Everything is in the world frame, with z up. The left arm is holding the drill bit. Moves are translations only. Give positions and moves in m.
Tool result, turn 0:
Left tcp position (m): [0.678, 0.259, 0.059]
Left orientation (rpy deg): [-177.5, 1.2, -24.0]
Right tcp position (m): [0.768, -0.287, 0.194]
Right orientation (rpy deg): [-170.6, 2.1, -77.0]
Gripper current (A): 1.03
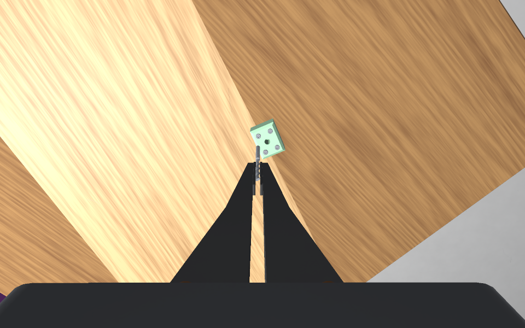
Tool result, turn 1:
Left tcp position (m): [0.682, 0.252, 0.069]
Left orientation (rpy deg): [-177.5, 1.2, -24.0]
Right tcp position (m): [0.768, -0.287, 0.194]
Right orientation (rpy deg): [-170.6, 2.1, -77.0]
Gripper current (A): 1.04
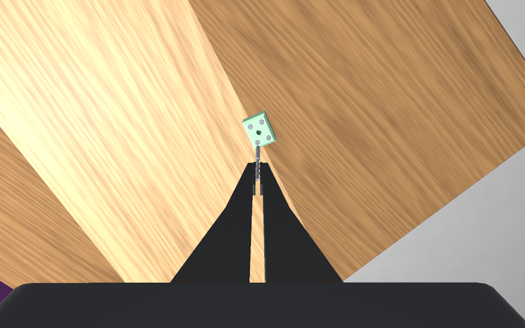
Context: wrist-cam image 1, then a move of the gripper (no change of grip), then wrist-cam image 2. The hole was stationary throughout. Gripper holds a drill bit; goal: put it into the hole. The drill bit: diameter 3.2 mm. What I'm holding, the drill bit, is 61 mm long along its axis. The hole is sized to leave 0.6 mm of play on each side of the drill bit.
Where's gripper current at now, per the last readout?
1.04 A
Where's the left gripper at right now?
[0.682, 0.252, 0.069]
